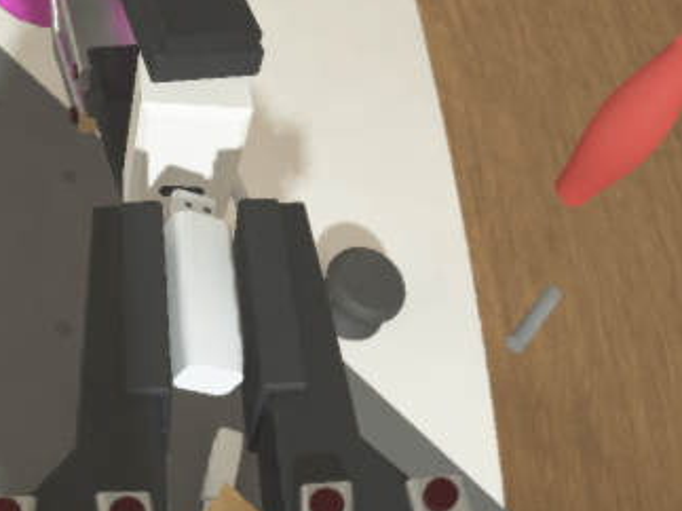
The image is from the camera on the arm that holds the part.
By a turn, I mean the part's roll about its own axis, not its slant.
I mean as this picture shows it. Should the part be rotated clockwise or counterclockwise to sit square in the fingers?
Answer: counterclockwise

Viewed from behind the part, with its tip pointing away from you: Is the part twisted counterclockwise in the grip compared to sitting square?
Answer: no

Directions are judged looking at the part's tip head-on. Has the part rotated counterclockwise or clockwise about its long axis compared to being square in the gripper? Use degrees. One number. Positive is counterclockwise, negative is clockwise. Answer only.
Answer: 25

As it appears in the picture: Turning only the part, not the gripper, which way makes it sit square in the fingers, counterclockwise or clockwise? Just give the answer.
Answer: counterclockwise
